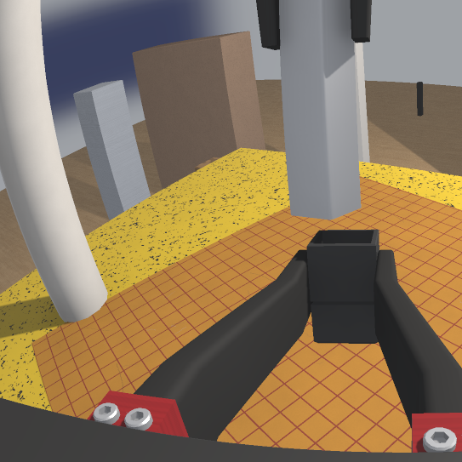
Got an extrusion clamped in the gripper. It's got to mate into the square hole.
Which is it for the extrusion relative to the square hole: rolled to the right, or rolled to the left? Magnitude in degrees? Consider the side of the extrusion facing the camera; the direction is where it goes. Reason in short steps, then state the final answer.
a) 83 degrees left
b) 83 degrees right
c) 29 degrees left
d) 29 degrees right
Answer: Across its tip, its midline runs from (306, 209) to (347, 213)
Matched to the square hole, that would run from (300, 212) to (352, 210)
So it's rolled about 29° to the left
Answer: c
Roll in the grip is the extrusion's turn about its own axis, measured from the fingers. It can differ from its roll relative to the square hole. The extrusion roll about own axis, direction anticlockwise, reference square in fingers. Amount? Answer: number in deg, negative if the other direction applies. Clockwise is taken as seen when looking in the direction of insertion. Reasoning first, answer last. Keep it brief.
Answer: Across its tip, its midline runs from (306, 209) to (347, 213)
Square in the fingers, that would run from (300, 212) to (352, 209)
So it's rolled about 31° clockwise
Answer: -31
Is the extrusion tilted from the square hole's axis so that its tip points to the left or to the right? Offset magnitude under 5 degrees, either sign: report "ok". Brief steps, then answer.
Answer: Tip at (326, 211)
50 mm back along its center line: (318, 77)
If it were straight, that would be at (323, 78)
The difference has a component of 4.7 px to the left
At about 2.74 px/mm, that's 4.7 / 2.74 = 1.7 mm
Its rear end leans asin(1.7 / 50) = 2° that way, so its tip points to the right
Answer: ok
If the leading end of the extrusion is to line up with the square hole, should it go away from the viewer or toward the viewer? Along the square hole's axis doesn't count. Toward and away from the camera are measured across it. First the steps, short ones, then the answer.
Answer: Tip at (326, 211), square hole at (344, 236)
Gap along the axis ≈ 8.7 mm
Pushed straight in, it lands at (327, 233)
Its miss has a component of 3.9 px away from the viewer
Scale that way ≈ 0.6 px/mm
Offset = 3.9 / 0.6 = 6.5 mm
Answer: toward
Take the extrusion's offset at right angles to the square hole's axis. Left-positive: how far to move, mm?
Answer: -6.7 mm
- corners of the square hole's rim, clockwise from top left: (322, 230), (374, 230), (371, 243), (312, 243)
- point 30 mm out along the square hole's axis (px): (342, 155)
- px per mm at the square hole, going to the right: 2.7
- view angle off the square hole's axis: 77 degrees
